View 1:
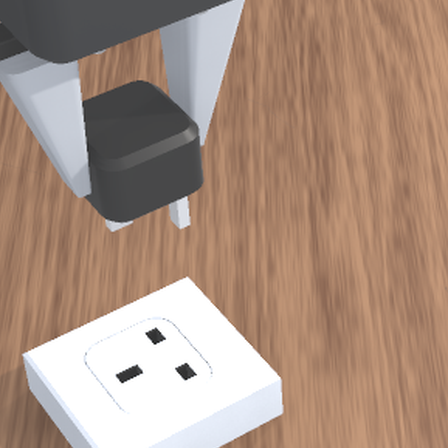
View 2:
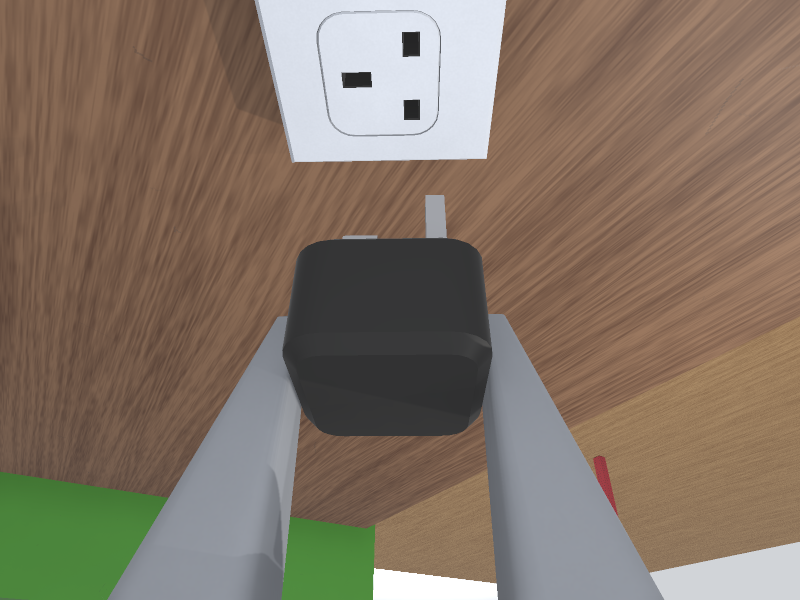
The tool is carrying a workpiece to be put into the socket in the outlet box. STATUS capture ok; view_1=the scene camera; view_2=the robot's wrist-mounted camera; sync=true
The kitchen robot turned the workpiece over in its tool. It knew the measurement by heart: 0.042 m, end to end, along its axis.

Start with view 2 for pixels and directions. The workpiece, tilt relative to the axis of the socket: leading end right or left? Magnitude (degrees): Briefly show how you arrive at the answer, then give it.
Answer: Leading end at [392, 239]
30 mm back along its center line: [390, 348]
If it were straight, that would be at [390, 348]
The difference has a component of 0.0 px left
At about 4.95 px/mm, that's 0.0 / 4.95 = 0.0 mm
Its back end leans asin(0.0 / 30) = 0° that way
Answer: 0°

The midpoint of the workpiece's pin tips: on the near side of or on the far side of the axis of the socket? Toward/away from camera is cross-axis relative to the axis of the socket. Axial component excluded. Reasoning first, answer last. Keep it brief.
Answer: View 2: leading end at [392, 239], socket at [380, 79]
View 1: leading end at [139, 216], socket at [147, 364]
Let g be the gap along the axis, d the offset away from view 2's camera, and s the offset to the right in view 2
s ≈ 4.6 mm
In view 2 it looks 34.6 mm out along the axis: 0.52 g + 0.85 d - 0.02 s = 34.6
In view 1 it looks 49.3 mm out along the axis: 0.7 g - 0.68 d + 0.24 s = 49.3
Solving: g = 68.1 mm, d = -0.8 mm
Answer: Near side

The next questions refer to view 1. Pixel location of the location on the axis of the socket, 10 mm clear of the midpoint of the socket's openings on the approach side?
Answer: [144, 345]

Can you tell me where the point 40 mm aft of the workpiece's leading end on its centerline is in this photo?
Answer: [127, 122]

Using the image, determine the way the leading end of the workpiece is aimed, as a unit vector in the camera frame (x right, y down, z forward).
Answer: [0.02, 0.79, 0.62]

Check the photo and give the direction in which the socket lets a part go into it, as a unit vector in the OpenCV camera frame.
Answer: [0.02, 0.79, 0.62]

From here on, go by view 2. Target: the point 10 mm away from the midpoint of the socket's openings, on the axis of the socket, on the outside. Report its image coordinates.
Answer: [380, 98]

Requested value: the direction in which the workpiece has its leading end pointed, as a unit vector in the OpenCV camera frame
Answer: [0.01, -0.80, 0.60]

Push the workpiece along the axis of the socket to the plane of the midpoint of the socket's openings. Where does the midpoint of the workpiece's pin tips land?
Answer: [395, 77]

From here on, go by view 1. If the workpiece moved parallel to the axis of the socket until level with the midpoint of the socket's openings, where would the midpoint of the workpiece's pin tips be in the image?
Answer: [157, 358]
